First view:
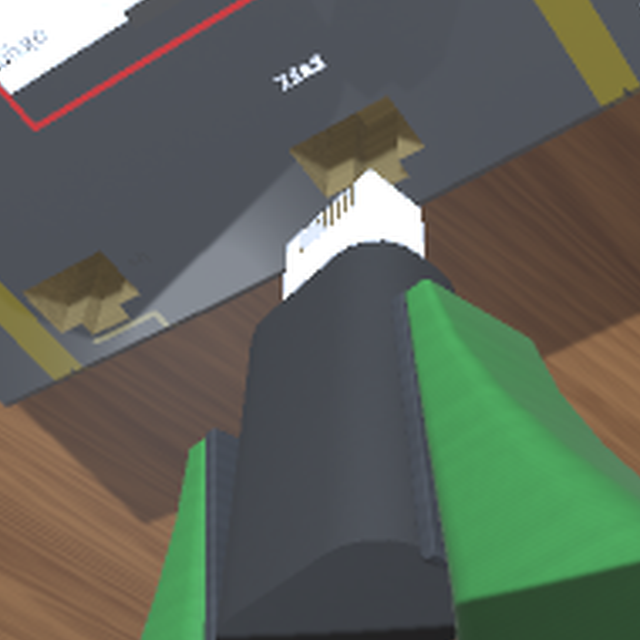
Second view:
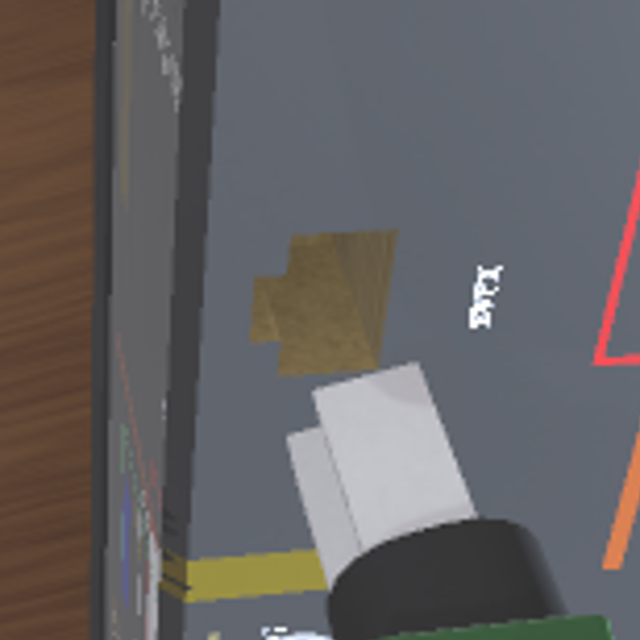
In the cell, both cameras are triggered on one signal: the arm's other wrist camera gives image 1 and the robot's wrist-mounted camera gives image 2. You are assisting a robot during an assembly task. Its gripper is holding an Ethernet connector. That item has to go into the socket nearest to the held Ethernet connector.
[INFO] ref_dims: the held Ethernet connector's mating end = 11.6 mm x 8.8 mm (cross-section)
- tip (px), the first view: [353, 225]
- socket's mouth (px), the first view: [356, 148]
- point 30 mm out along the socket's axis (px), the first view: [346, 339]
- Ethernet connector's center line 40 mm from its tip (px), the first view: [348, 536]
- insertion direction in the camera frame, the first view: [0.13, -0.51, 0.85]
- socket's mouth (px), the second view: [336, 305]
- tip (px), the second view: [375, 436]
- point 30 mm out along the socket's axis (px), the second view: [448, 638]
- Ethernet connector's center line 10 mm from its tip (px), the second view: [417, 556]
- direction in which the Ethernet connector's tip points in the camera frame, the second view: [-0.21, -0.68, 0.70]
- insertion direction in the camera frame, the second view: [-0.19, -0.64, 0.74]
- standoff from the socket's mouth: 13.3 mm
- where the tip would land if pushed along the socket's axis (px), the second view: [331, 304]
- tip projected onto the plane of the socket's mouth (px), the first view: [357, 150]

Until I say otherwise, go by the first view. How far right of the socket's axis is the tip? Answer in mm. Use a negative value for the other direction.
0.1

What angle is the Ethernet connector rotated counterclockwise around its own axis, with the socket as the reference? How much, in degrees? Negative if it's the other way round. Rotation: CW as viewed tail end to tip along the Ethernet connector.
14

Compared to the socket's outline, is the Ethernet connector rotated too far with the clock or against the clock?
against

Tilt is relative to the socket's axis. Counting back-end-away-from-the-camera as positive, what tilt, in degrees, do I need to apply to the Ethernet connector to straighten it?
3 degrees

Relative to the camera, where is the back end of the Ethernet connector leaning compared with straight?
Toward the camera

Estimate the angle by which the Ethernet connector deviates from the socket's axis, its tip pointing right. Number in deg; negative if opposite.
-1

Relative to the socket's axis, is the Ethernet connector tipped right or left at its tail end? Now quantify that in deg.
right, 1°

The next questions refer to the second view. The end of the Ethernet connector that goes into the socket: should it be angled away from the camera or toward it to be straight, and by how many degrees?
Away from the camera, 3°
